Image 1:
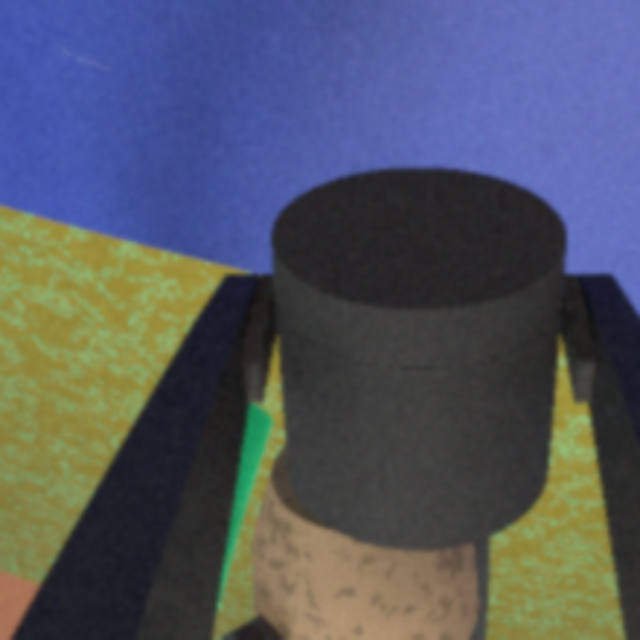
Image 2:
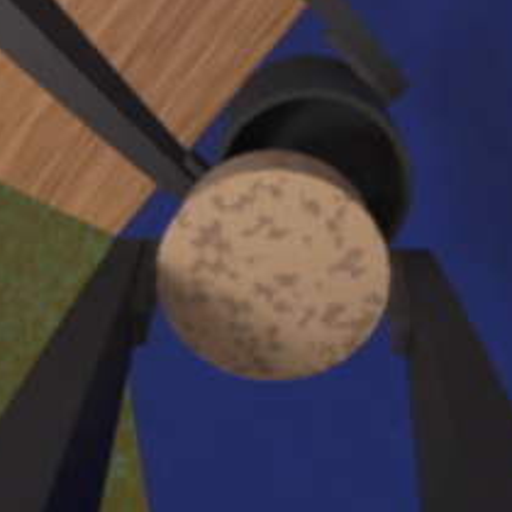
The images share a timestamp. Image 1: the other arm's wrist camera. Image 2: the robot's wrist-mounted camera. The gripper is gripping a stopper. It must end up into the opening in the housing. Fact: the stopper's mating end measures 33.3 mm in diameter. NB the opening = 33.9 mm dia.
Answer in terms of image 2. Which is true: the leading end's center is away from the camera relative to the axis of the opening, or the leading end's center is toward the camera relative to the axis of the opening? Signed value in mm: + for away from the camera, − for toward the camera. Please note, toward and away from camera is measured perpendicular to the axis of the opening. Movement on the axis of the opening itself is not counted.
+5
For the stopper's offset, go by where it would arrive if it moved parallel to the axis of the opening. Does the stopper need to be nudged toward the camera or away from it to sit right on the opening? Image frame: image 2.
Toward it
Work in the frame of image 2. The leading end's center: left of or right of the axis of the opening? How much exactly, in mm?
7 mm left
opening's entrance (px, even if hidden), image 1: (418, 460)
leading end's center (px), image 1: (360, 472)
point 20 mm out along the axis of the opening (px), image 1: (418, 554)
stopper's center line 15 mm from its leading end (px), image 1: (363, 543)
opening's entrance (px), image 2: (311, 187)
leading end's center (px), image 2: (275, 217)
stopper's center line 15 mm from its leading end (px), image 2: (274, 247)
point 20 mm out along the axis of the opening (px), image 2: (314, 224)
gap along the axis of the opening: 2 mm
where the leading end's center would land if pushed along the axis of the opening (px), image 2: (275, 213)
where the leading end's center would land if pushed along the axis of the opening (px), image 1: (360, 462)
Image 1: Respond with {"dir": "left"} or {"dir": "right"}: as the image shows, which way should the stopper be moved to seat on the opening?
{"dir": "right"}
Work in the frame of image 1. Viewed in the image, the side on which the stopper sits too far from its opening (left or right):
Left
